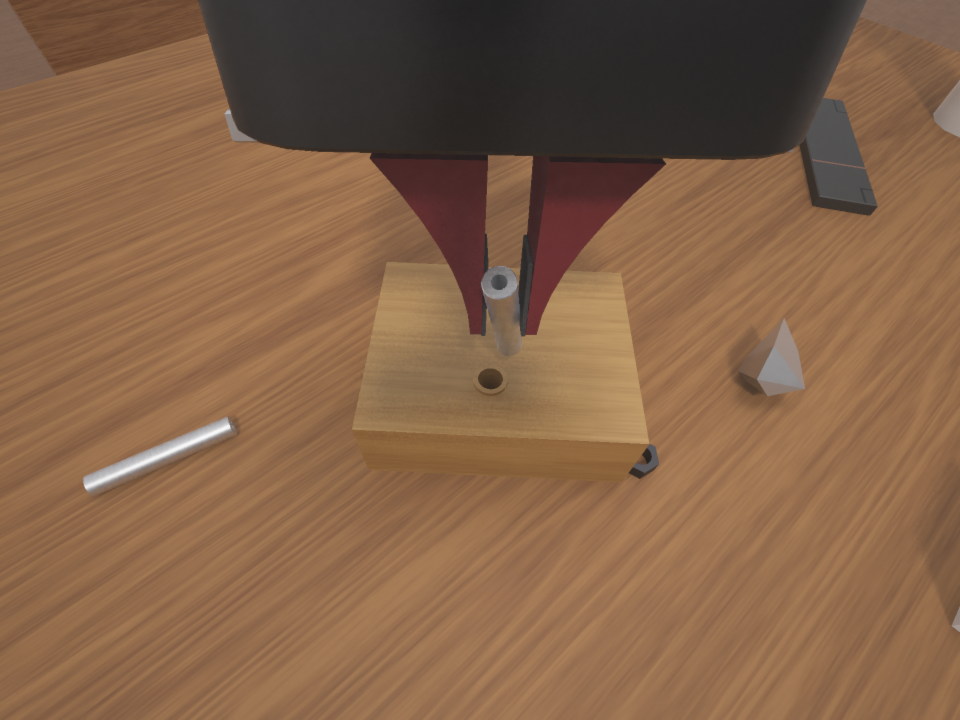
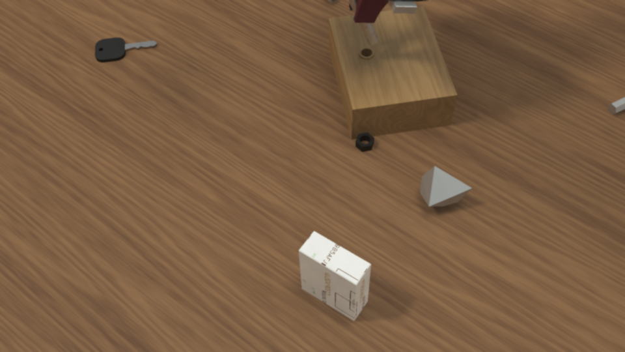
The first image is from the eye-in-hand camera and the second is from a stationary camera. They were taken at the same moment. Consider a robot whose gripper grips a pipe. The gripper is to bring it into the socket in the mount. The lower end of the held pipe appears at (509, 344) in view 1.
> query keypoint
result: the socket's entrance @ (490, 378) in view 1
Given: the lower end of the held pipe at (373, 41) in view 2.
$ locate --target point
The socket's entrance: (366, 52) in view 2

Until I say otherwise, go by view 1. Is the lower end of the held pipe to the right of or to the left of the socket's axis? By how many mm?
5.3 mm right

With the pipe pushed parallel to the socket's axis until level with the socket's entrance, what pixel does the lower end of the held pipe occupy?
(505, 371)

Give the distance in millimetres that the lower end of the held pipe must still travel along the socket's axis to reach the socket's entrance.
16.8 mm

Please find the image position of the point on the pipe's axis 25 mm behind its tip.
(505, 319)

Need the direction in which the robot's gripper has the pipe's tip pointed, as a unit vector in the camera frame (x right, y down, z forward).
[0.10, 0.25, 0.96]

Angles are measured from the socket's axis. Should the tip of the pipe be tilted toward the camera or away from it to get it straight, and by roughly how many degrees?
Toward the camera, 21°

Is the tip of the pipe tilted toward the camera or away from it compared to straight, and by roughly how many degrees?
Away from the camera, 21°

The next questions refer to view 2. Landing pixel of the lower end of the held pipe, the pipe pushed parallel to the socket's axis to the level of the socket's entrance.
(372, 56)

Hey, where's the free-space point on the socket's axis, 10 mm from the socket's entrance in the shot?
(367, 43)

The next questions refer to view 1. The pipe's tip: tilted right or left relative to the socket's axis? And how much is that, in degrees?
5 degrees right

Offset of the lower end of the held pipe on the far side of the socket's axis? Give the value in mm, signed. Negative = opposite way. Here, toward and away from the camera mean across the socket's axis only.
3.7

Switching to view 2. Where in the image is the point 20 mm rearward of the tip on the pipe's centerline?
(364, 21)

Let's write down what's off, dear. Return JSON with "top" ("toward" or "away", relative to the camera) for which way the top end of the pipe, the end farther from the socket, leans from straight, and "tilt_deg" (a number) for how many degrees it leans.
{"top": "away", "tilt_deg": 2}

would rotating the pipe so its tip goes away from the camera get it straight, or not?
yes
